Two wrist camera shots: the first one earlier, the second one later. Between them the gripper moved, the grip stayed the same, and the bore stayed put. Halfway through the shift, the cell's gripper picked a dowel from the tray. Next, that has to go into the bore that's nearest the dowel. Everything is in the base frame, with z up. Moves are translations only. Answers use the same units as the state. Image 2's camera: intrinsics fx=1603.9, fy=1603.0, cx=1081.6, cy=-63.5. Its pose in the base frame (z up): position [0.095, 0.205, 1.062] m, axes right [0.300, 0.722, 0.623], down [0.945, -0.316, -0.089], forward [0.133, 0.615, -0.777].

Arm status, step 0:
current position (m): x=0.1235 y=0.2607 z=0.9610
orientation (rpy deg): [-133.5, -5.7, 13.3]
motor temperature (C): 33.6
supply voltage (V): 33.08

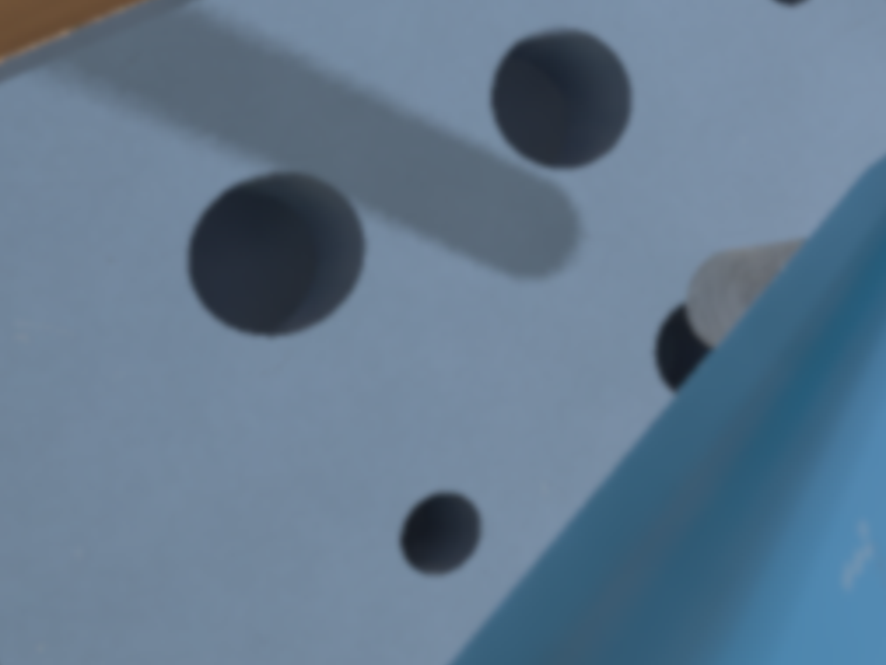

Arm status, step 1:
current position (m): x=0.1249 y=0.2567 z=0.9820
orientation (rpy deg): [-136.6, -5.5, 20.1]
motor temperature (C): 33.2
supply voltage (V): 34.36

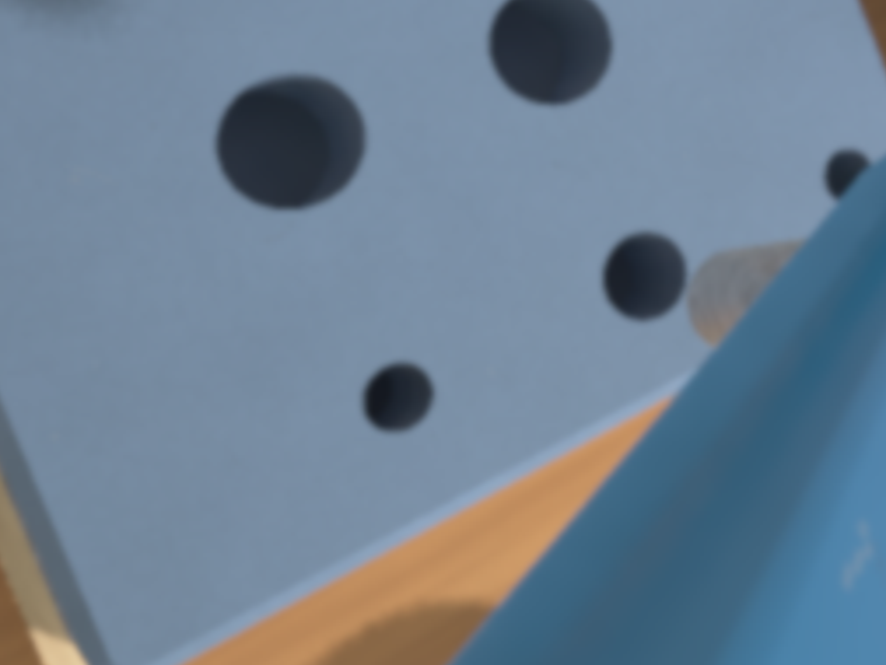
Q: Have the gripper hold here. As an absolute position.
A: x=0.1249 y=0.2567 z=0.9820
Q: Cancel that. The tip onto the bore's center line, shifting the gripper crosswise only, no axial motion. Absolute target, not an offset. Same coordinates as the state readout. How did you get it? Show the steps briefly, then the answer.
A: Now at x=0.1249 y=0.2567 z=0.9820
Move by x=-0.0006 y=0.0047 z=-0.0001
x: 0.1249 - 0.0006 = 0.1243
y: 0.2567 + 0.0047 = 0.2614
z: 0.9820 - 0.0001 = 0.9819
Final answer: x=0.1243 y=0.2614 z=0.9819
